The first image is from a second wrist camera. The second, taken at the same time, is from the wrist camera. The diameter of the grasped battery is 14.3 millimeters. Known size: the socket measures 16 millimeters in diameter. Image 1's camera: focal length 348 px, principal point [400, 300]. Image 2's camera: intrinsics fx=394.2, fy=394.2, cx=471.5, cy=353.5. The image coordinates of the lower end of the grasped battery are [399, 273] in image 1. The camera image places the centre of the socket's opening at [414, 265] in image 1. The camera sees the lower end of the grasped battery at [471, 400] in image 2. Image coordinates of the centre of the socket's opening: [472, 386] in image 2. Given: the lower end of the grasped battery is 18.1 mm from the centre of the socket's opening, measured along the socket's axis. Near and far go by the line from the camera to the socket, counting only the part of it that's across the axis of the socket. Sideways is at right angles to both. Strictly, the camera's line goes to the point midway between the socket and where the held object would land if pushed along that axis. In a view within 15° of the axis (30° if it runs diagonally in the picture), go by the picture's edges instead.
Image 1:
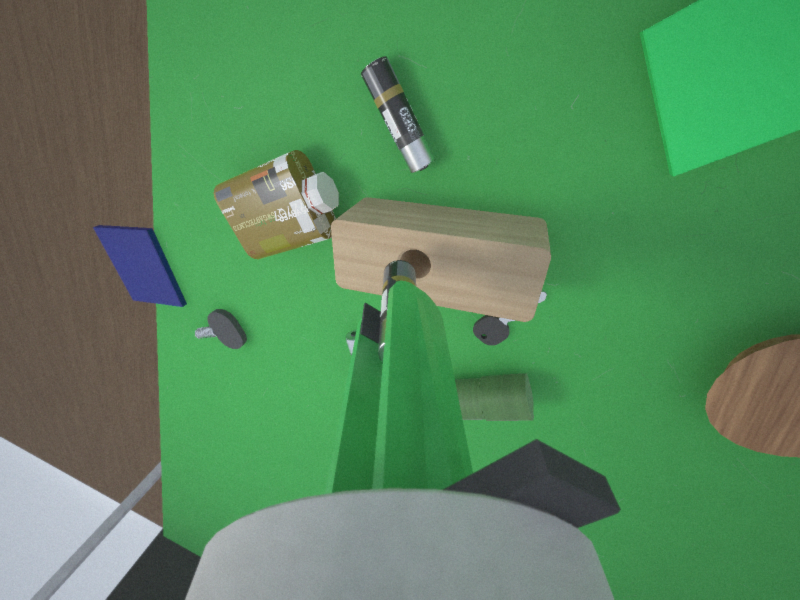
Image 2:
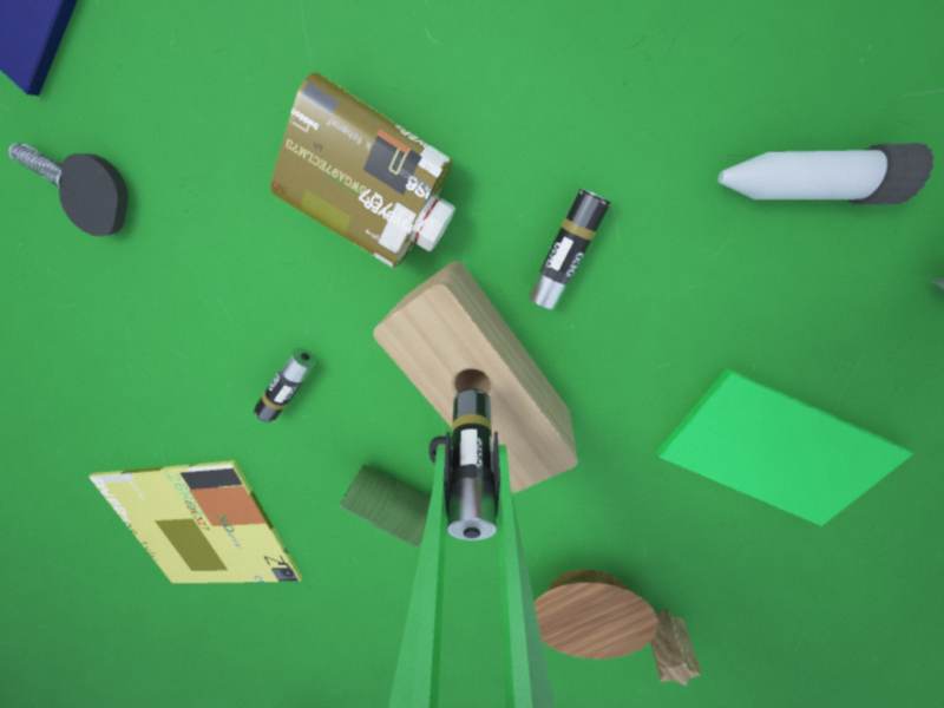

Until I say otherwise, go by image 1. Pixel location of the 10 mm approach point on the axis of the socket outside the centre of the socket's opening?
[409, 274]
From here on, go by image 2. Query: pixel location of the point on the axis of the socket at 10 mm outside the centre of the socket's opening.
[469, 398]
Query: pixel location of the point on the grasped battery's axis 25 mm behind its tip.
[471, 456]
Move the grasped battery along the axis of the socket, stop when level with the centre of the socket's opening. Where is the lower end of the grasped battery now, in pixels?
[477, 377]
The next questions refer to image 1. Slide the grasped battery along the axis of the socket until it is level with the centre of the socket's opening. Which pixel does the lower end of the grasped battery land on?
[410, 256]
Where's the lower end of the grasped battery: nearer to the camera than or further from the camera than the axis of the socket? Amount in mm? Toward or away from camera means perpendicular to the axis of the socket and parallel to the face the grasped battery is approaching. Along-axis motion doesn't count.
nearer, 3 mm
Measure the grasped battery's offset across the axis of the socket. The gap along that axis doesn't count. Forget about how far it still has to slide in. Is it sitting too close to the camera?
Yes
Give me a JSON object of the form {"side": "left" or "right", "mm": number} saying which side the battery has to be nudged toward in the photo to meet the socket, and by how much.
{"side": "right", "mm": 4}
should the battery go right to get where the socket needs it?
yes
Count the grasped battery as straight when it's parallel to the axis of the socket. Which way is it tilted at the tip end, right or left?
left
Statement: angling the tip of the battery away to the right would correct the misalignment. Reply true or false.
true
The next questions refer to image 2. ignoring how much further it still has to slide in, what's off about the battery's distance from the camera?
it's too close
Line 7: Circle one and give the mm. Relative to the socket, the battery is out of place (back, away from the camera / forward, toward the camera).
Forward, toward the camera, 5 mm
